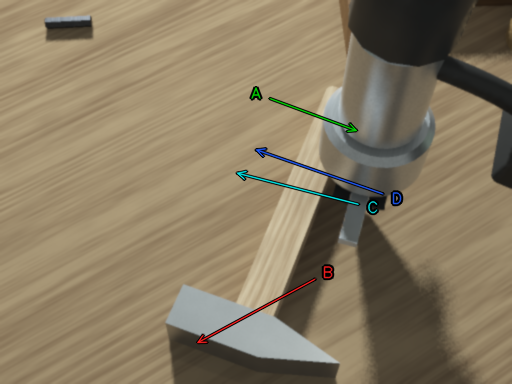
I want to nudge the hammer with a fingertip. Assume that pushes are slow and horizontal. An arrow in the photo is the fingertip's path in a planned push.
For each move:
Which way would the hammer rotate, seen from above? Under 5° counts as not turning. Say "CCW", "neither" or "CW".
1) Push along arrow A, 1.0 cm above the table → CW
